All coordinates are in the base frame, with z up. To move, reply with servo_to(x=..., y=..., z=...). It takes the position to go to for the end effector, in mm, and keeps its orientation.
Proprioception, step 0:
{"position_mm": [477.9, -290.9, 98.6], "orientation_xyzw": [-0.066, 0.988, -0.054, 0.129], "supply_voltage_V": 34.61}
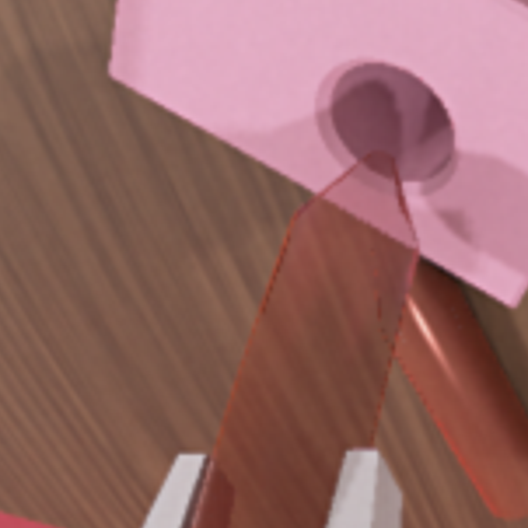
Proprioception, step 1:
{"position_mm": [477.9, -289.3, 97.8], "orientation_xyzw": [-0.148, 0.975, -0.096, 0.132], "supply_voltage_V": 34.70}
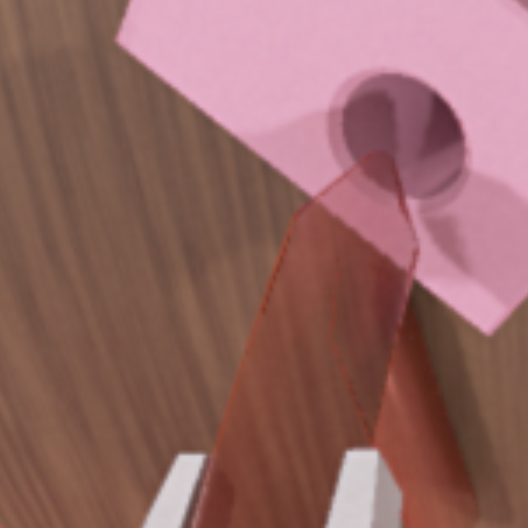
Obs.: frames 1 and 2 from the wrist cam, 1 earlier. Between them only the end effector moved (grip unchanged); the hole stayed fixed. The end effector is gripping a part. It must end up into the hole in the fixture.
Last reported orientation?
[-0.148, 0.975, -0.096, 0.132]
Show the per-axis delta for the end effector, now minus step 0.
[0.0, 1.6, -0.8]
